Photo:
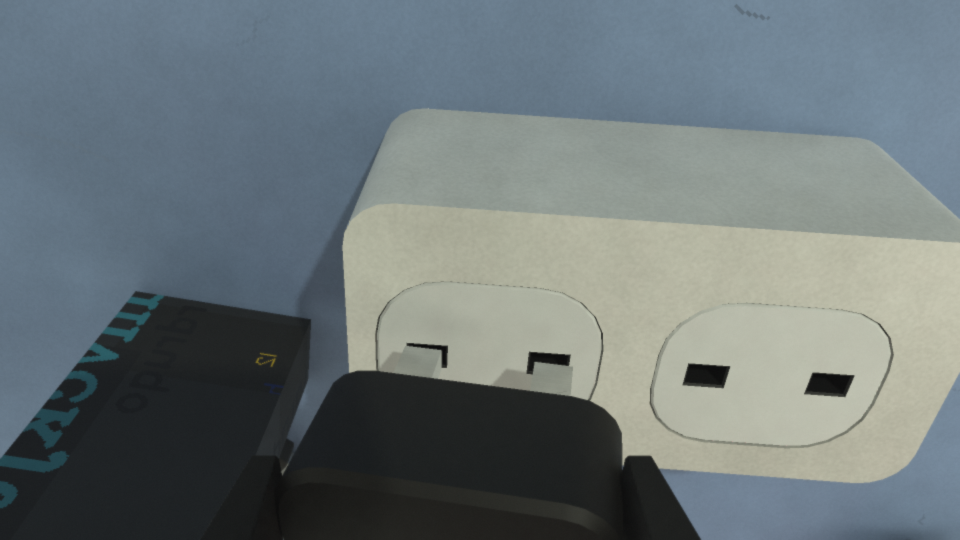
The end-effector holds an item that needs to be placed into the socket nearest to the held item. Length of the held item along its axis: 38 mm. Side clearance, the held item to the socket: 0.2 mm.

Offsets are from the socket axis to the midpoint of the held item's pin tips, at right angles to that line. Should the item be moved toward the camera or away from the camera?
away from the camera
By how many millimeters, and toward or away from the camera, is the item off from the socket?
5 mm toward the camera.
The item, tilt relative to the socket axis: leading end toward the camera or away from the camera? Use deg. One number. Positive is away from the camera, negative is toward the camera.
+3
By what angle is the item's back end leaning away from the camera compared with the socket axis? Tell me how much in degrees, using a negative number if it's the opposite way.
-3
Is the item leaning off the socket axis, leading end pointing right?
yes
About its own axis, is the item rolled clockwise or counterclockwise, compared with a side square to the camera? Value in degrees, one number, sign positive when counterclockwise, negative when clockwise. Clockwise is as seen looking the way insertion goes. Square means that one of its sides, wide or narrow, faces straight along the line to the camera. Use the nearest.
+9
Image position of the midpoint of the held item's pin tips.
(487, 363)
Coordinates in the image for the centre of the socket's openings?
(487, 359)
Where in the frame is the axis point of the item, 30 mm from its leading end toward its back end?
(453, 498)
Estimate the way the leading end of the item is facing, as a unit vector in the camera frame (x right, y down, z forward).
[0.17, -0.48, 0.86]
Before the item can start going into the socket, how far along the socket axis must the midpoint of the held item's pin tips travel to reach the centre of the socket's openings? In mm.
7 mm
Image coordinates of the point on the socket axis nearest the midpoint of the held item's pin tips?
(486, 386)
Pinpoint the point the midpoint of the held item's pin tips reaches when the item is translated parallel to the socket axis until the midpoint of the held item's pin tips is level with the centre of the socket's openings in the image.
(489, 337)
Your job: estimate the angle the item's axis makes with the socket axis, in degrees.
7°
